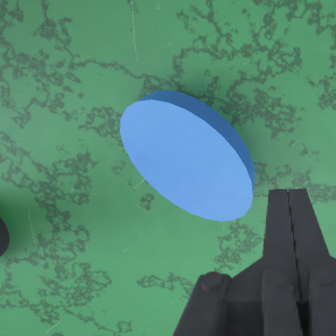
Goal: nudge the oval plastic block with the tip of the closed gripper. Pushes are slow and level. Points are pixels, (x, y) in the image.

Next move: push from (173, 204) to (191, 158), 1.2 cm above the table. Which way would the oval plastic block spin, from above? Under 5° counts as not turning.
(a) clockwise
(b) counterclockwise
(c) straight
c
